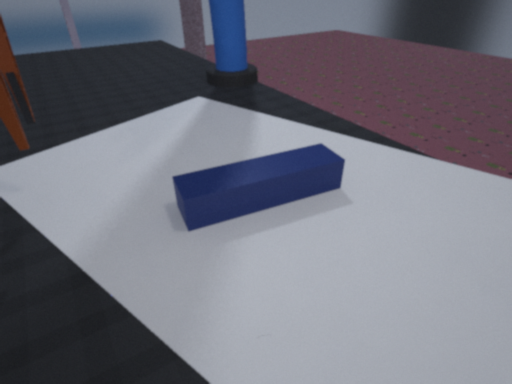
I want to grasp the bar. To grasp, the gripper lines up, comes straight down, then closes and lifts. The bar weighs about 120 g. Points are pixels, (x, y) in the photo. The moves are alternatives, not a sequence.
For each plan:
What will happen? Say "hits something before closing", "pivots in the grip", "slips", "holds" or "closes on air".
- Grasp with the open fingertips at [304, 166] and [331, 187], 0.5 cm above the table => holds
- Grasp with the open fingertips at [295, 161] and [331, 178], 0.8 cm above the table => hits something before closing
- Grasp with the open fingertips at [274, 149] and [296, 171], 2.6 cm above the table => hits something before closing
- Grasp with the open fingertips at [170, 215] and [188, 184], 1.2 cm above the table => slips
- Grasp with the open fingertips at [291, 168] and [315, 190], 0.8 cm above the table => holds
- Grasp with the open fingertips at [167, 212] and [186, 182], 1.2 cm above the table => slips
